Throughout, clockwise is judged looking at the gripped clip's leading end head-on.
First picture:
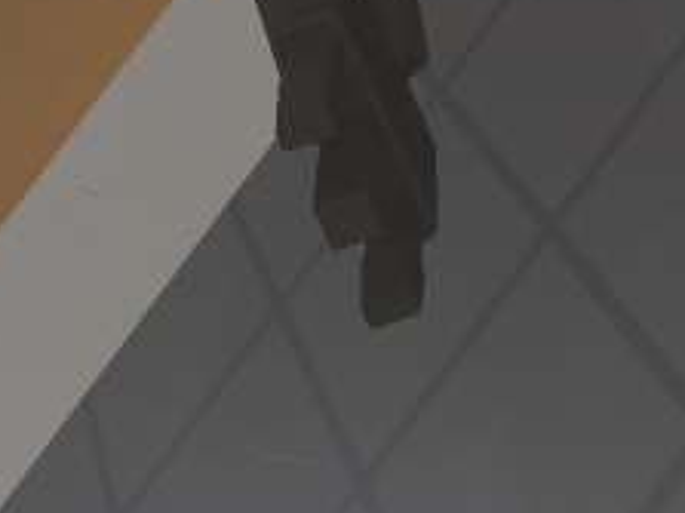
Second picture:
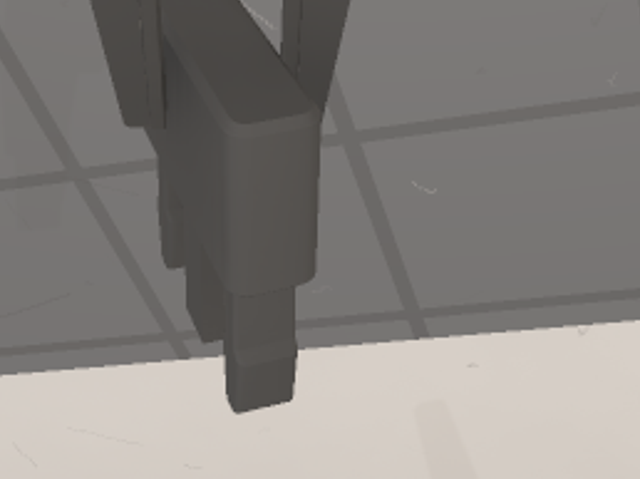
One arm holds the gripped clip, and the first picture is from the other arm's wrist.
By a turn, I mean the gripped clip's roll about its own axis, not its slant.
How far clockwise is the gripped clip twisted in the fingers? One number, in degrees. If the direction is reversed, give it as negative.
+18.5

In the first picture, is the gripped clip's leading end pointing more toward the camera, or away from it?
Toward

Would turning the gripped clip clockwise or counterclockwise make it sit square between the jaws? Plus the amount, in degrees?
Counterclockwise, 18.5°
